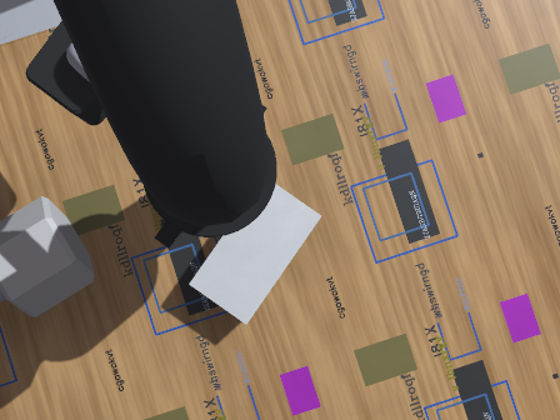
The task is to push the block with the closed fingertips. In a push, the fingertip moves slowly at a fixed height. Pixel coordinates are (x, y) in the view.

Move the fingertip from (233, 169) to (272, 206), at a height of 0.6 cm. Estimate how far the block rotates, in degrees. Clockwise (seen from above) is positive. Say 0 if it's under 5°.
27
